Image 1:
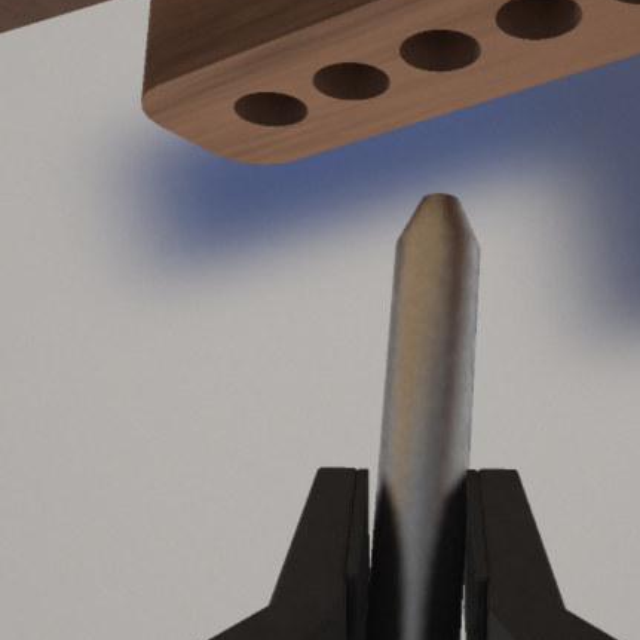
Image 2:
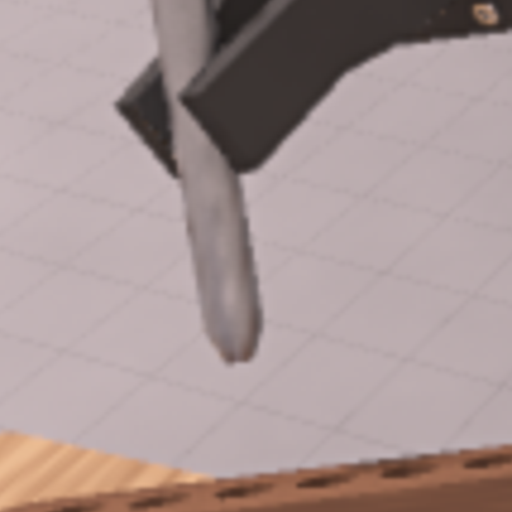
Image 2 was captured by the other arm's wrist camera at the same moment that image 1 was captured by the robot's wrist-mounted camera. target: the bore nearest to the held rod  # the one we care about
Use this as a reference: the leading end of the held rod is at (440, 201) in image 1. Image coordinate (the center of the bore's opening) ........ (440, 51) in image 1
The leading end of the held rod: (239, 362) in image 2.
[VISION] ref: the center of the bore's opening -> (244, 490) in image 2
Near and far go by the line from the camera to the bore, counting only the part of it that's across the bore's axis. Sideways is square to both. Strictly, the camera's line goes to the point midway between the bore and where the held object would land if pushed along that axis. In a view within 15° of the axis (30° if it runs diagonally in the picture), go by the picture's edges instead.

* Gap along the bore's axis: 21.1 mm
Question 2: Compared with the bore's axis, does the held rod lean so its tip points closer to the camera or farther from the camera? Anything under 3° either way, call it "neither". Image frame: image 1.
neither
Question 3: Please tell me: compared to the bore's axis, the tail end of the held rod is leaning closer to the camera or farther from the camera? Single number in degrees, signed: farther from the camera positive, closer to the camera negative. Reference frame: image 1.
-2
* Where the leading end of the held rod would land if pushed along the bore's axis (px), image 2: (258, 486)
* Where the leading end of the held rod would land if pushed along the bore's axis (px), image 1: (440, 38)
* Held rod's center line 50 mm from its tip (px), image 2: (191, 60)
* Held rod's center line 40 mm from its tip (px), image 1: (417, 560)
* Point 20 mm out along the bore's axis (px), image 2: (226, 372)
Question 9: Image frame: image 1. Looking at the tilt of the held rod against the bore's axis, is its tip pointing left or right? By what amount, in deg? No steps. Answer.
Right, 3°
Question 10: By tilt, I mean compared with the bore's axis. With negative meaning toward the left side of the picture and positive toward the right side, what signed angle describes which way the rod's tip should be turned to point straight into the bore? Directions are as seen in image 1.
-3°
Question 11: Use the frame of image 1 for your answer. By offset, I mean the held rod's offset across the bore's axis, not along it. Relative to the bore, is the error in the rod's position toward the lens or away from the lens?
Toward the lens
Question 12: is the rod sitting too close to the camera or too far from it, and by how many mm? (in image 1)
too close to the camera, 3.0 mm
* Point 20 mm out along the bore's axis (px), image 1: (440, 203)
